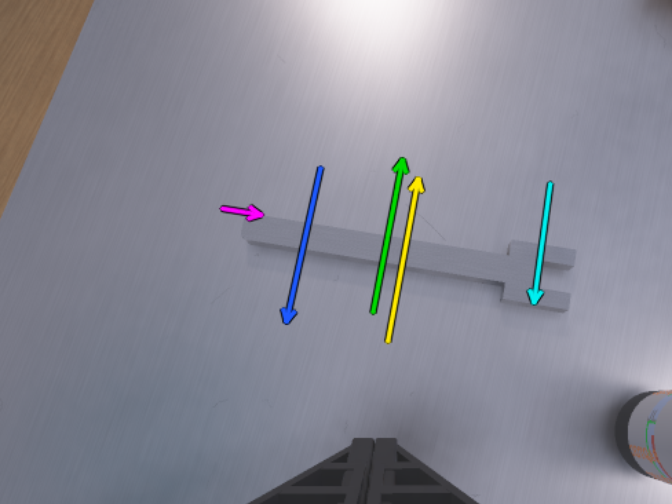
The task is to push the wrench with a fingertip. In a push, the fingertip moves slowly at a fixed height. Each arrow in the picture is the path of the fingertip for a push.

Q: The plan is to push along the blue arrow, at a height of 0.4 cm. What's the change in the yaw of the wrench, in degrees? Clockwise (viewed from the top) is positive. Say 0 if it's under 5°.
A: -32
